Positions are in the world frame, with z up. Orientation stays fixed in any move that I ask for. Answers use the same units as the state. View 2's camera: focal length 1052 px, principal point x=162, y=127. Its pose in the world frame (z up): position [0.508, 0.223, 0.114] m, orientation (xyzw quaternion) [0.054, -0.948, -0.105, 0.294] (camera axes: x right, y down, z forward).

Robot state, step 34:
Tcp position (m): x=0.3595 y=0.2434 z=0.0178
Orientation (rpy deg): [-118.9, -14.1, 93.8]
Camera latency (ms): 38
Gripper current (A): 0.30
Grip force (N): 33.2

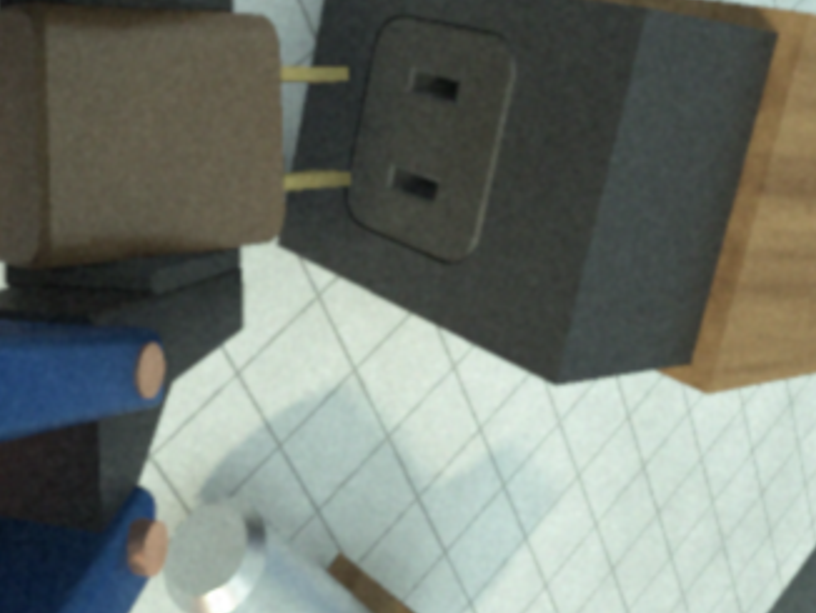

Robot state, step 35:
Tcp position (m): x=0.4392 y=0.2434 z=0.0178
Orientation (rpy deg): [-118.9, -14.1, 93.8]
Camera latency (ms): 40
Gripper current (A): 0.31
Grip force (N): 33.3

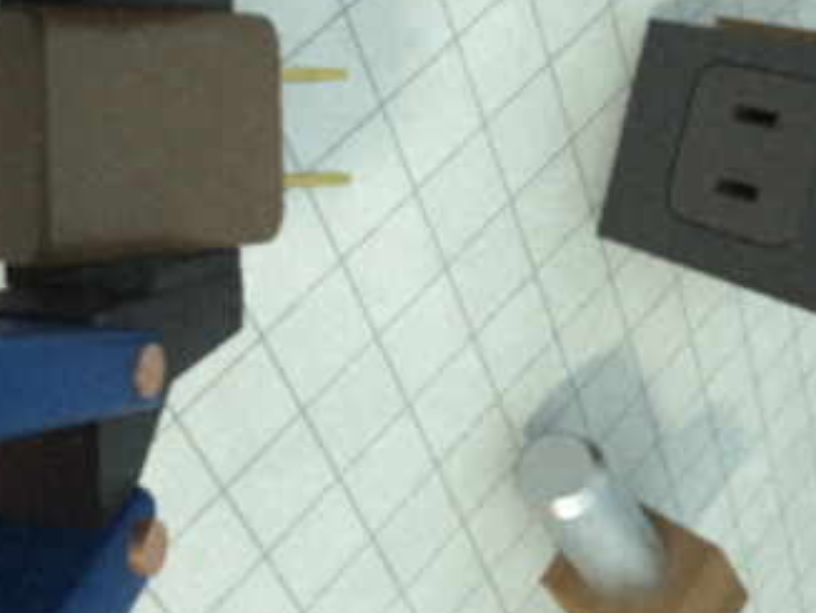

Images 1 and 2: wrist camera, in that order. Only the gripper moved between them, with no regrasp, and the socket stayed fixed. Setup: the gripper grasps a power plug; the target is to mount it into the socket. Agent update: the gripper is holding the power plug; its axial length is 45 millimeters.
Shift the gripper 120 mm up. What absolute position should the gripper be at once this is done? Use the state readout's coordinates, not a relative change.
x=0.4392 y=0.2434 z=0.1378
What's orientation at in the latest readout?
[-118.9, -14.1, 93.8]
